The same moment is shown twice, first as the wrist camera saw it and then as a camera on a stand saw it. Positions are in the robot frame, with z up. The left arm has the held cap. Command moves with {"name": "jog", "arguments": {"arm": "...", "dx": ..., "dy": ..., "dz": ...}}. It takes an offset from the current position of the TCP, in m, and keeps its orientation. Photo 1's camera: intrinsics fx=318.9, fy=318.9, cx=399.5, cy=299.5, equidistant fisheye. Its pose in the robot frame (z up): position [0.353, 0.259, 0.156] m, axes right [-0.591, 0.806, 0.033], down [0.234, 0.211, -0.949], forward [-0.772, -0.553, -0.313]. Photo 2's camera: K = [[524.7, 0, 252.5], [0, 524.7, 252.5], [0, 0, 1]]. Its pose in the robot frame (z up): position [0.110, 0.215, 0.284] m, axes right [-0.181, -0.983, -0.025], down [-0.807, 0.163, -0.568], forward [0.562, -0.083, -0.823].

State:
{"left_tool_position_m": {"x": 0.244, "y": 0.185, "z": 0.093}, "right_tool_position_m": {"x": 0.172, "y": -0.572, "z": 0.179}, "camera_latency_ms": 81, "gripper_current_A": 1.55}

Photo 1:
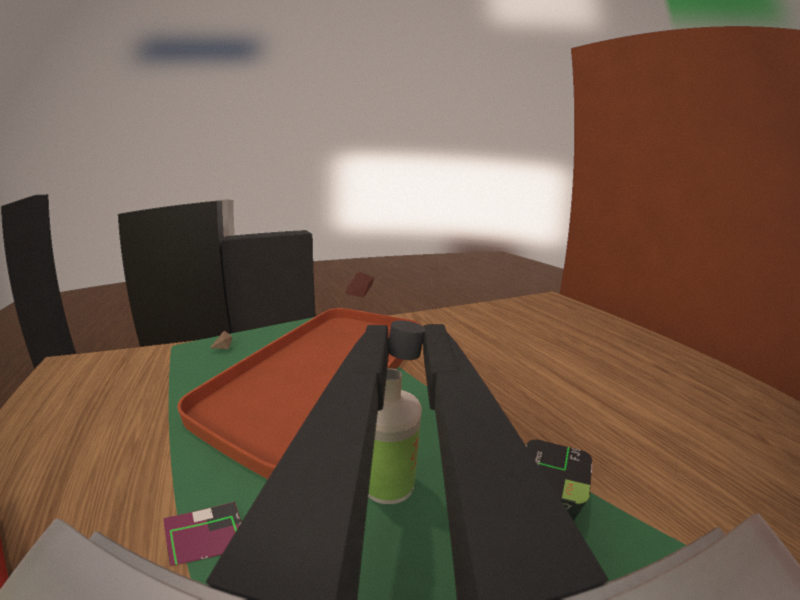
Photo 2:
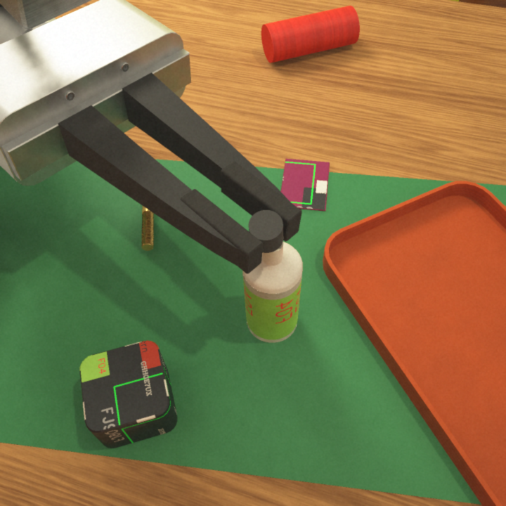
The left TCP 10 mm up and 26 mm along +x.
{"name": "jog", "arguments": {"arm": "left", "dx": 0.026, "dy": 0.000, "dz": 0.010}}
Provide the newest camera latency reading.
81 ms
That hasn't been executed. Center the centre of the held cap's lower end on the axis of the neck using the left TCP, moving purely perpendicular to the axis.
{"name": "jog", "arguments": {"arm": "left", "dx": 0.004, "dy": -0.004, "dz": 0.000}}
